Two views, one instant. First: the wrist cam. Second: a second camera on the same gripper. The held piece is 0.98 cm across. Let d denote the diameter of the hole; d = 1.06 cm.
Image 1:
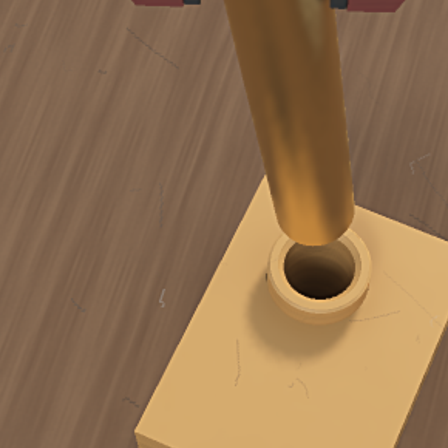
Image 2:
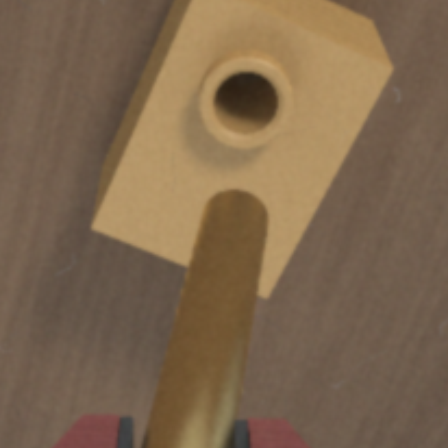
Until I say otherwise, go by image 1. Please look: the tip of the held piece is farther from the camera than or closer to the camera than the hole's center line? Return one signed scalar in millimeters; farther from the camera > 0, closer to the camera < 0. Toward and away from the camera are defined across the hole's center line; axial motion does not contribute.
-7
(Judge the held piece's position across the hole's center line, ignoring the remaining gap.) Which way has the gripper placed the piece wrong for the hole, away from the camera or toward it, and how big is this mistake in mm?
Toward the camera, 7 mm.
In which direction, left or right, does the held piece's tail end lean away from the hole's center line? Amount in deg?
7° left
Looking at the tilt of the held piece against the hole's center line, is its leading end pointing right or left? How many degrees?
7° right
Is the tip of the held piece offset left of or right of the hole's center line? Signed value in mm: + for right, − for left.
-2
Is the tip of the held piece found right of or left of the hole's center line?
left
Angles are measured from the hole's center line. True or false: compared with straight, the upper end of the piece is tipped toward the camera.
True
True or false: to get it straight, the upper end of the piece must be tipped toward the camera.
False
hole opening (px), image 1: (319, 264)
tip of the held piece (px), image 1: (315, 209)
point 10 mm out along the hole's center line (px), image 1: (323, 233)
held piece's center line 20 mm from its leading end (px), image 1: (302, 132)
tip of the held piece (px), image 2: (235, 219)
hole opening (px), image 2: (246, 105)
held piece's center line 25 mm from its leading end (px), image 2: (215, 313)
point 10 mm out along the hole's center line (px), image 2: (248, 127)
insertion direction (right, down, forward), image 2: [0.02, -0.53, 0.85]
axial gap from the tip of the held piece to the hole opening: 29 mm
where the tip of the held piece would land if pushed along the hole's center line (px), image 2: (230, 143)
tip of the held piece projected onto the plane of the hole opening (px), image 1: (304, 305)
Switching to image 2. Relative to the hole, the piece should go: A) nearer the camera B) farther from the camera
A
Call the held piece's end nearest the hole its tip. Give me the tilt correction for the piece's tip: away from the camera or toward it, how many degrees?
Away from the camera, 3°
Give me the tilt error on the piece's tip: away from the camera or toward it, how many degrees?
Toward the camera, 3°
